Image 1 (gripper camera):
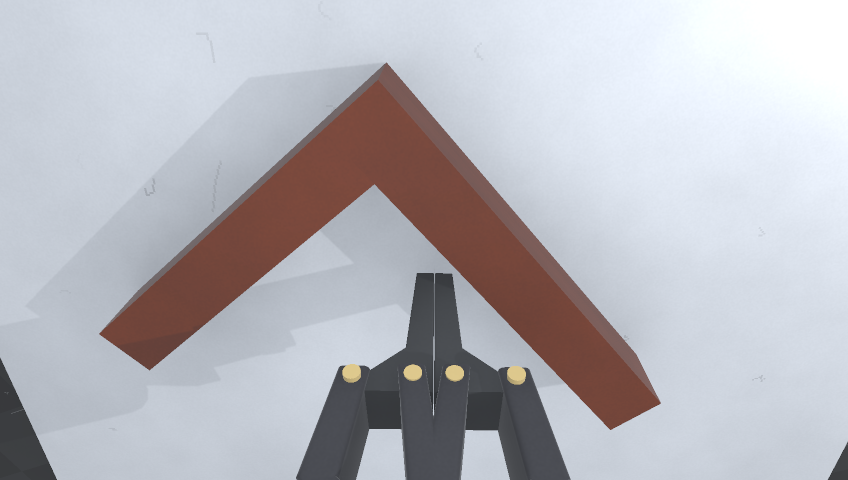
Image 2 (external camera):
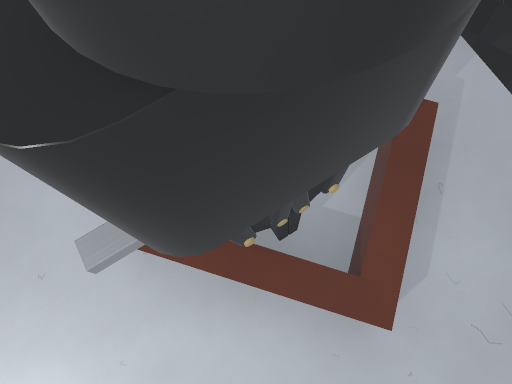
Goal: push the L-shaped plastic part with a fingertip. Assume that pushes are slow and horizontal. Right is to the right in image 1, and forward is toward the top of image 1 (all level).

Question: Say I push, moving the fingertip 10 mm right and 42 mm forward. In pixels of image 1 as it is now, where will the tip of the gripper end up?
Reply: [472, 168]

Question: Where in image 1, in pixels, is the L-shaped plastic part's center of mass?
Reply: [395, 255]

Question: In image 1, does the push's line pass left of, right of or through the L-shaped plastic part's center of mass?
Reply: Right of it

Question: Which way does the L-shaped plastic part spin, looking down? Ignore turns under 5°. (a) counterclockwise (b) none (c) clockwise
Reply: a

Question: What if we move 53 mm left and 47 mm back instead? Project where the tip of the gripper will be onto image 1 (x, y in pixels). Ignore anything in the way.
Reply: [285, 401]

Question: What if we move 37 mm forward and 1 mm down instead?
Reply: [435, 182]

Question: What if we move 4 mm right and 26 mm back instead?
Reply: [445, 357]

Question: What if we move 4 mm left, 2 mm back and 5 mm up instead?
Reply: [420, 306]
